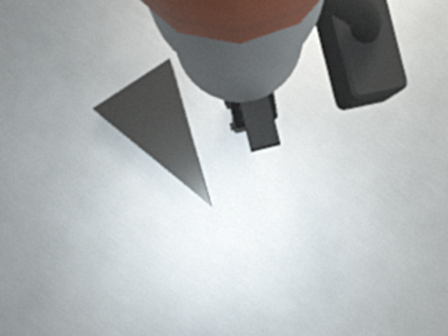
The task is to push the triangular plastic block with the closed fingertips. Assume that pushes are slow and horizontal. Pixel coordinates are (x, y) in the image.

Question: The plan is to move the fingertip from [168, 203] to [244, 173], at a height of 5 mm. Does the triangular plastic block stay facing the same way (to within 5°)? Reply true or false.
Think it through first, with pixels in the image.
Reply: In the image, it goes mostly right.
The center of mass is at [159, 126].
The push's line passes below the center of mass.
Pushing right, below the center of mass, turns it counterclockwise.
Answer: false
